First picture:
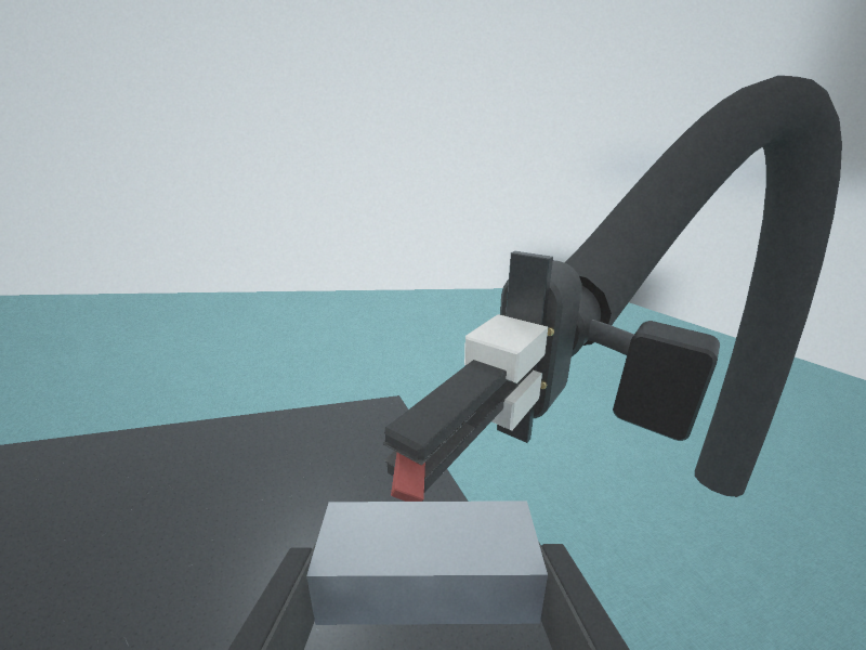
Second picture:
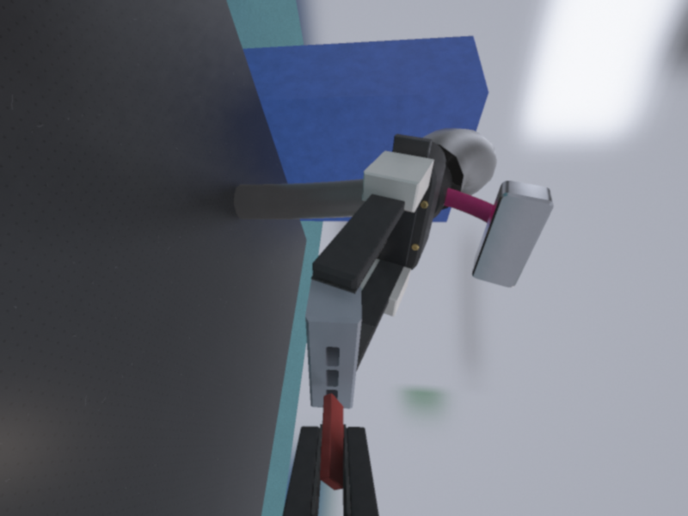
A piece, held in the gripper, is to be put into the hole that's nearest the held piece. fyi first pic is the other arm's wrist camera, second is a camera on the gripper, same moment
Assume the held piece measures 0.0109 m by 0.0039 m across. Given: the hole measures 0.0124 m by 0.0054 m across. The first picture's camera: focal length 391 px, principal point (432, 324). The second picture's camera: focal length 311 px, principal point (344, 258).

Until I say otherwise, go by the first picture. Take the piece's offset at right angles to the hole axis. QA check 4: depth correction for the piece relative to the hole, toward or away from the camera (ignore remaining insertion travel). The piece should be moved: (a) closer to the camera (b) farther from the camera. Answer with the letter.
b
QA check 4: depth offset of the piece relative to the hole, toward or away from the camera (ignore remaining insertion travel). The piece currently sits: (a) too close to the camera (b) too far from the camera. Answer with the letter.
a
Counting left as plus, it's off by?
2.1 mm
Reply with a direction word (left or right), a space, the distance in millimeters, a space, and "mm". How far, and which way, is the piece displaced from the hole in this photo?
left 2.1 mm
